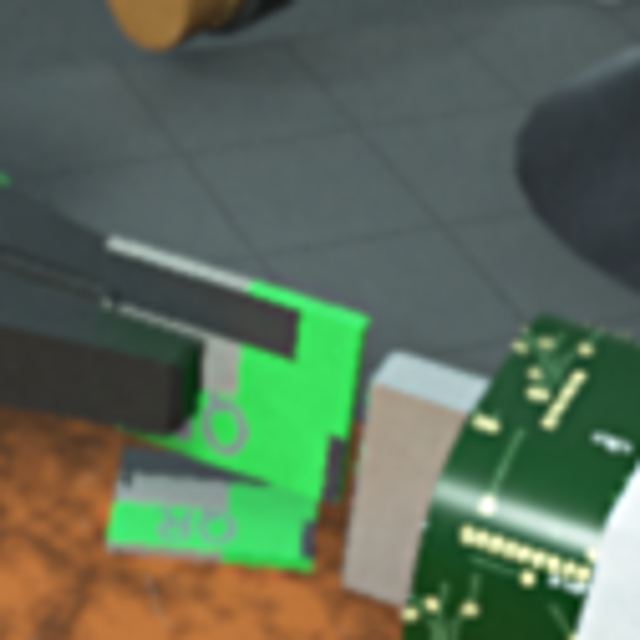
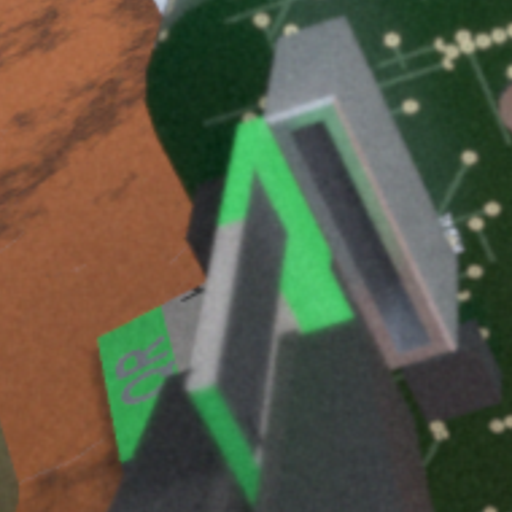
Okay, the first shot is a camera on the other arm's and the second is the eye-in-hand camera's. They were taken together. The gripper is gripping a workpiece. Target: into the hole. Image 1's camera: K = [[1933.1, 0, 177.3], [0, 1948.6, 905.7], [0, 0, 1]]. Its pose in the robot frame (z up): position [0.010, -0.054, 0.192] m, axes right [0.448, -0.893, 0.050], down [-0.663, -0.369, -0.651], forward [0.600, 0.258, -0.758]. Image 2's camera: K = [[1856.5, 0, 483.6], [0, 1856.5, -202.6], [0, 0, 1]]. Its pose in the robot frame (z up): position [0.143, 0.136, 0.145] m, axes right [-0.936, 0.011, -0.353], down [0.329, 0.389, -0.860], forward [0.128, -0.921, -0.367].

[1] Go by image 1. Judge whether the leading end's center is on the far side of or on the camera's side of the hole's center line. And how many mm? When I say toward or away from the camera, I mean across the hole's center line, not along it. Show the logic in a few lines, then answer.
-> Image 1: leading end at (352, 415), hole at (365, 472)
Image 2: leading end at (308, 233), hole at (362, 240)
Let g be the gap along the axis, d the offset away from image 1's camera, and s the offset downward in image 1
s ≈ -5.4 mm
In image 1 it looks 3.5 mm out along the axis: 0.97 g - 0.25 d = 3.5
In image 2 it looks -0.3 mm out along the axis: 0.59 g + 0.72 d + 0.37 s = -0.3
Solving: g = 3.5 mm, d = -0.5 mm
=> camera's side, 0.5 mm

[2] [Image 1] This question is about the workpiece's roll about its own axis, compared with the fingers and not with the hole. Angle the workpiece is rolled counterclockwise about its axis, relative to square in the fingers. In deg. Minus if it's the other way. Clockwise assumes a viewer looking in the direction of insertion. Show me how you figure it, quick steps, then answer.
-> Across its leading end, its midline runs from (340, 501) to (365, 323)
Square in the fingers, that would run from (340, 501) to (365, 323)
So it's rolled about 0°
=> 0
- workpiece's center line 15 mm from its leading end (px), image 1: (234, 376)
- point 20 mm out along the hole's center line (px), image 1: (209, 419)
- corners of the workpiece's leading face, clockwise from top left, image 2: (239, 123), (262, 115), (373, 336), (350, 343)
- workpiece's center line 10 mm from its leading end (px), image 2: (298, 309)
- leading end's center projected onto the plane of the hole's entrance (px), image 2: (311, 208)
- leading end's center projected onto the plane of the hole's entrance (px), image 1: (380, 425)
